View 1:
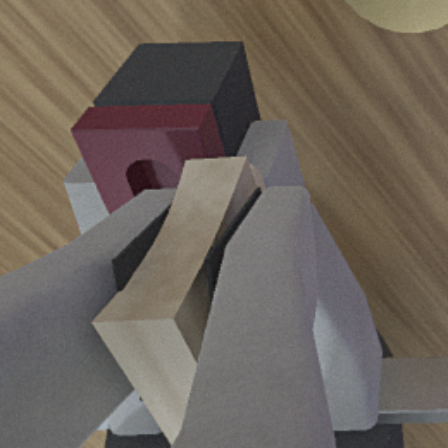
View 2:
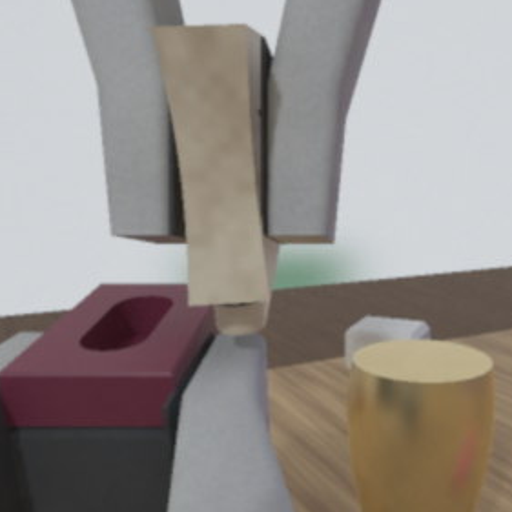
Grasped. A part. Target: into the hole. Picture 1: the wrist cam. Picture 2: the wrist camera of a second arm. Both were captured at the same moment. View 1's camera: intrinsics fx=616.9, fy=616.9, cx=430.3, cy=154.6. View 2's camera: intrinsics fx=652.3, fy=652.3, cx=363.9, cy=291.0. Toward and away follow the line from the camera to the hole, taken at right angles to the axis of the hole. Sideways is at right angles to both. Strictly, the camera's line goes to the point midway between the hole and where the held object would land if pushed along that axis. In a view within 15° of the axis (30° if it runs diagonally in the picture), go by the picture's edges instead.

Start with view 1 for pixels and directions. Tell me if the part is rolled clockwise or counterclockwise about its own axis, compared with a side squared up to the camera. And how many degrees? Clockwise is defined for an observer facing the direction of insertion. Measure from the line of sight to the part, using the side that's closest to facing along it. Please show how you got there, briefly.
Across its tip, its midline runs from [234, 201] to [269, 199]
Square to the camera, that would run from [234, 194] to [269, 206]
So it's rolled about 31° counterclockwise
=> Counterclockwise, 31 degrees

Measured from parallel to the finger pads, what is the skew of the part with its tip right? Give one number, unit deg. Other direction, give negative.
2

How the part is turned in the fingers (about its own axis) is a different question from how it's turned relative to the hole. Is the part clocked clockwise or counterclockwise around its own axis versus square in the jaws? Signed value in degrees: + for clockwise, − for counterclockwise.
-4

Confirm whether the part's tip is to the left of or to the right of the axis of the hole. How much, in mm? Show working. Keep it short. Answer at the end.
Tip at [251, 200], hole at [162, 204]
Gap along the axis ≈ 0.9 mm
Pushed straight in, it lands at [252, 197]
Its miss has a component of 80.6 px right
Scale that way ≈ 5.24 px/mm
Offset = 80.6 / 5.24 = 15.4 mm
=> Right, 15.4 mm

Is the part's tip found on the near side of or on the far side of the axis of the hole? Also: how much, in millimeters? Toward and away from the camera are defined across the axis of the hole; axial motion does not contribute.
Near side, 10.2 mm

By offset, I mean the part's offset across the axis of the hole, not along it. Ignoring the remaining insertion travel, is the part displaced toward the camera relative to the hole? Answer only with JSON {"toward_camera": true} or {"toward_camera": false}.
{"toward_camera": true}

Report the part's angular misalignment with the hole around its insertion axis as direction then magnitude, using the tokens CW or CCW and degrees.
CCW 4

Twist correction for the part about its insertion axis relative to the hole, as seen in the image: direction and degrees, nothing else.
clockwise 4°

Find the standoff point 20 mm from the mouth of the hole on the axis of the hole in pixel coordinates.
[123, 281]

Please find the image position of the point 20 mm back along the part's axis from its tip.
[221, 276]

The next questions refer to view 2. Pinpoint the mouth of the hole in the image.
[129, 320]

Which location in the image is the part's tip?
[245, 312]

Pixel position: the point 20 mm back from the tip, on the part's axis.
[233, 188]

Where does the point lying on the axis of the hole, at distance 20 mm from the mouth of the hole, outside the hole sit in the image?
[113, 197]

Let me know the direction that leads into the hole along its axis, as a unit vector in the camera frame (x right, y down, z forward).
[0.00, 0.94, 0.34]

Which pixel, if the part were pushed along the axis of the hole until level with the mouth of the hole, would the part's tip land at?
[246, 317]

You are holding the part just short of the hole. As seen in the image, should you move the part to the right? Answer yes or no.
No

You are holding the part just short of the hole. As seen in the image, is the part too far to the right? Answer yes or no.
Yes
